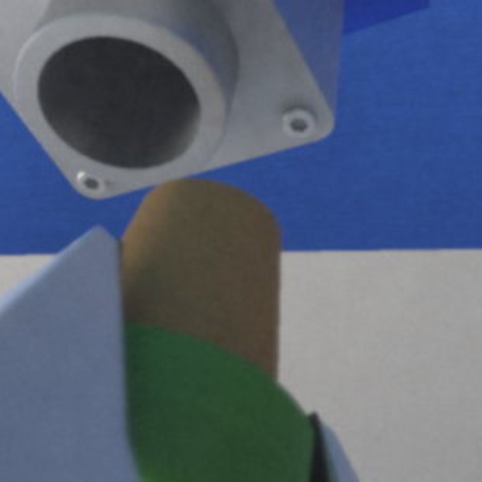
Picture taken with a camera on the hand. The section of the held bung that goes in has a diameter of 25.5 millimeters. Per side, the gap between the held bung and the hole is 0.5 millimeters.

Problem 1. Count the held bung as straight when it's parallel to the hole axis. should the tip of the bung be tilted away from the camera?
yes

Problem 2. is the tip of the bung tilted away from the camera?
no

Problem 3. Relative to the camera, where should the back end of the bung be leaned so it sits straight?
Toward the camera

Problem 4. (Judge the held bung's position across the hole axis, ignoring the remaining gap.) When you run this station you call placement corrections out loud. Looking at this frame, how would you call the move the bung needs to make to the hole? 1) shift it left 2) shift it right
1
